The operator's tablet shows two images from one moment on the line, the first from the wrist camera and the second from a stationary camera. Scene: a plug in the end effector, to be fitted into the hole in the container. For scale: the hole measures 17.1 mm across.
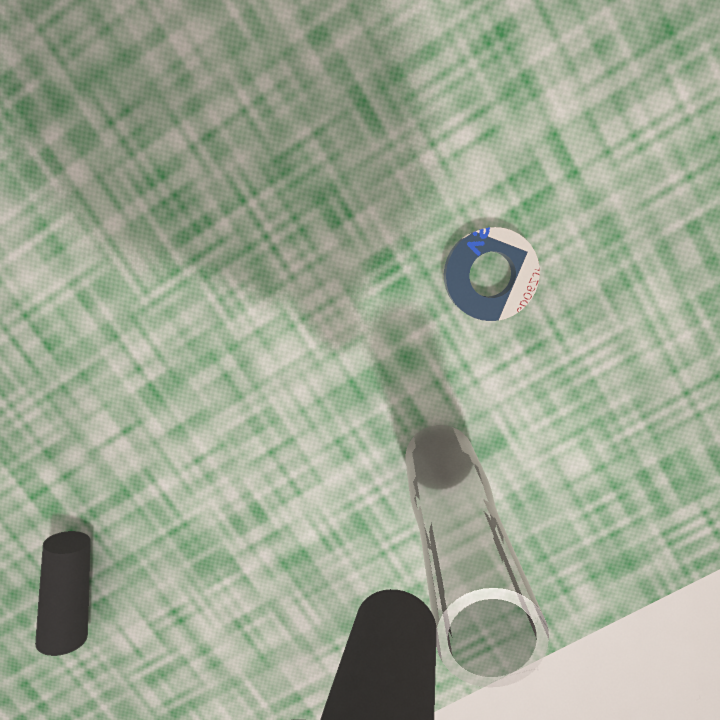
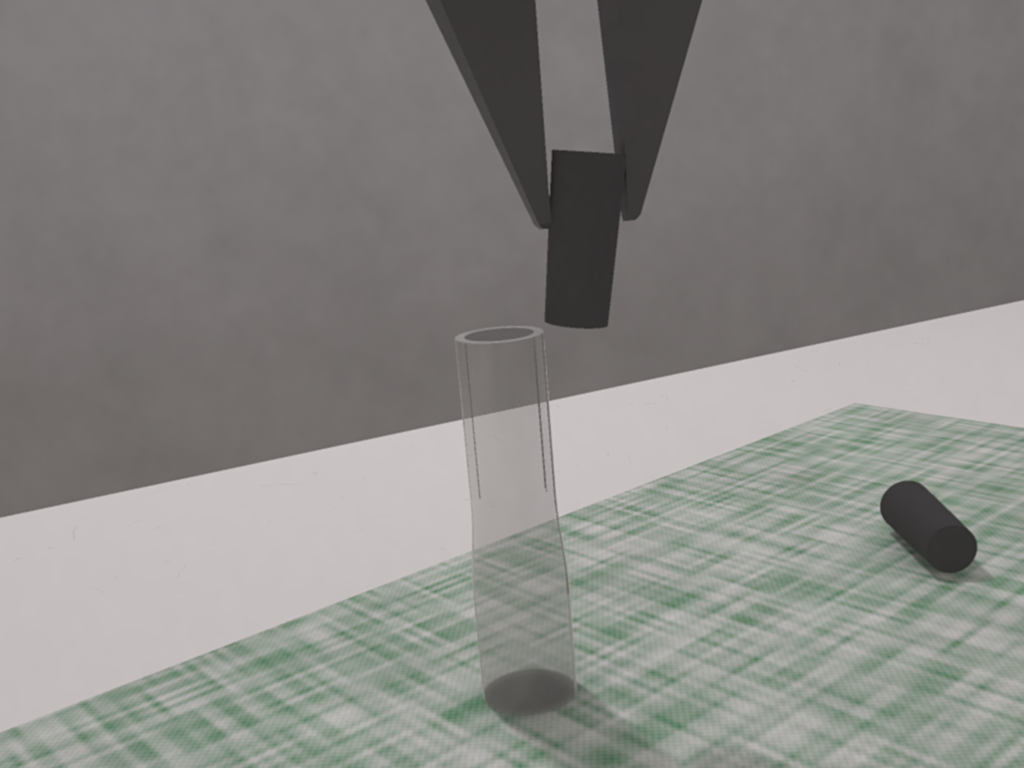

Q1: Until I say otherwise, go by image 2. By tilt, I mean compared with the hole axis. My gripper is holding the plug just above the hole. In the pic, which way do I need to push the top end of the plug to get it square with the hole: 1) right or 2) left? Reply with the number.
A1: 2
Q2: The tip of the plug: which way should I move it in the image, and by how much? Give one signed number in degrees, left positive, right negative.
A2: -8°
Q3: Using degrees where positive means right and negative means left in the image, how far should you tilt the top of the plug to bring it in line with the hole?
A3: -8°
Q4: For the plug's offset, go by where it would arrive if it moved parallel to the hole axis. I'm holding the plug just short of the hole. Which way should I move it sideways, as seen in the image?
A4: Left.
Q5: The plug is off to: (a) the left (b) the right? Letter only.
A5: b
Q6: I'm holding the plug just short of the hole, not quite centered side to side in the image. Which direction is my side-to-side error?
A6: Rightward.
